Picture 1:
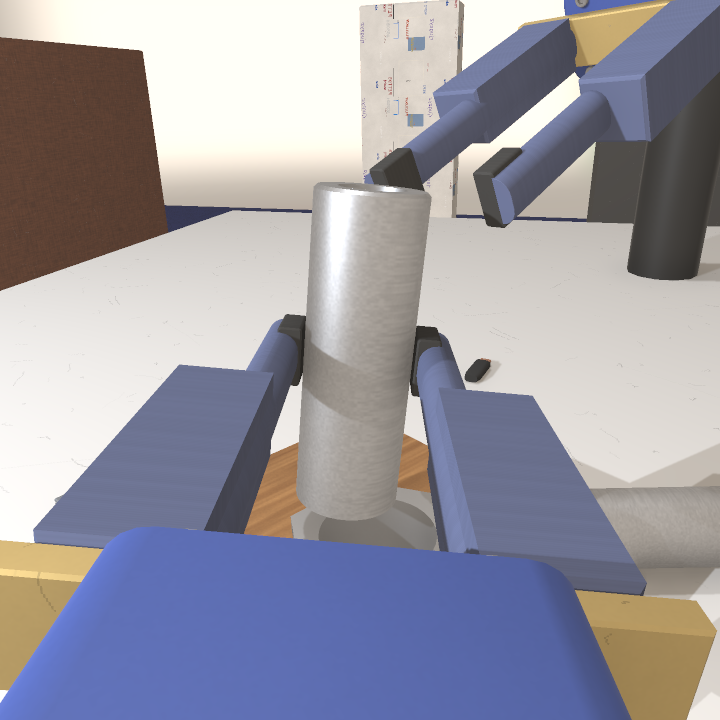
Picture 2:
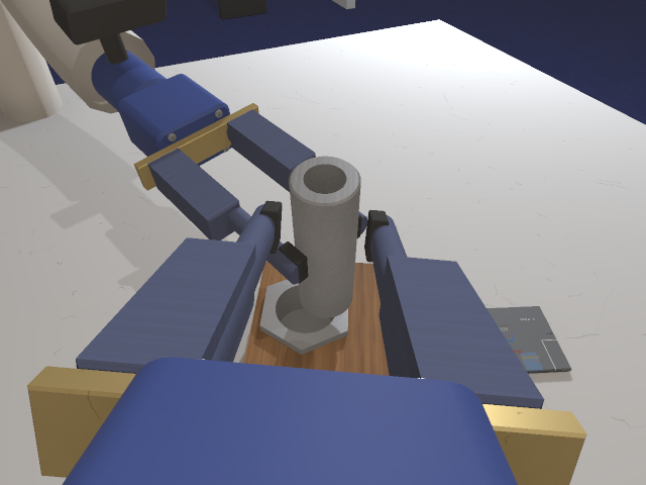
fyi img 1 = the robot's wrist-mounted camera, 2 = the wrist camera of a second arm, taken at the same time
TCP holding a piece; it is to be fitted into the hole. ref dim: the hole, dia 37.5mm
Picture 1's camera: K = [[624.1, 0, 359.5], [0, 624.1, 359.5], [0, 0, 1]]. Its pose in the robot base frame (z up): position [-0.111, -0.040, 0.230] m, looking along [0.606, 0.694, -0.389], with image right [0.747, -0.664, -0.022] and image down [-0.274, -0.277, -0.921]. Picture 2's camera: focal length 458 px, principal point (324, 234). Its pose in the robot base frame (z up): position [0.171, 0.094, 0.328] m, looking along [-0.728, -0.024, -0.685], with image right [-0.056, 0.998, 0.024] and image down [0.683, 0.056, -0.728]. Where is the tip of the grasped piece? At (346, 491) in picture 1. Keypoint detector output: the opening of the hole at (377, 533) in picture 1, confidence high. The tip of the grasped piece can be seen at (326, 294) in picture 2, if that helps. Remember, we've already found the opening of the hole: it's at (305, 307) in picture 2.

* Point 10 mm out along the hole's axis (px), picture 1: (377, 506)
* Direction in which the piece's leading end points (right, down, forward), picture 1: [-0.08, 0.94, 0.33]
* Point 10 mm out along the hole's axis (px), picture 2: (305, 297)
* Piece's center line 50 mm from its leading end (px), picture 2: (325, 242)
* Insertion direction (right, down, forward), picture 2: [-0.02, 0.73, 0.69]
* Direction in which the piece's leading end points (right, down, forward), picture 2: [0.01, 0.64, 0.77]
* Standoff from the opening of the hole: 10.7 mm
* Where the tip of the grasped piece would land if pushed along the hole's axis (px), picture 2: (325, 305)
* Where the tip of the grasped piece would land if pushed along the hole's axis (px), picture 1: (347, 518)
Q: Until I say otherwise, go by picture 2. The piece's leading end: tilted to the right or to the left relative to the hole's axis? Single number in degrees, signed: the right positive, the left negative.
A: 2
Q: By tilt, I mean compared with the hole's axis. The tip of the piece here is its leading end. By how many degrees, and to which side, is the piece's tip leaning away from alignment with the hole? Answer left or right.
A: 2 degrees, right
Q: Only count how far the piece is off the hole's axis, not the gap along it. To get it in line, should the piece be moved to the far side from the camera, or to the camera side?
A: To the camera side, 1.7 mm.
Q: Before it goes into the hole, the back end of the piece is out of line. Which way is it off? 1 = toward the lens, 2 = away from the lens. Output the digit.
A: 1
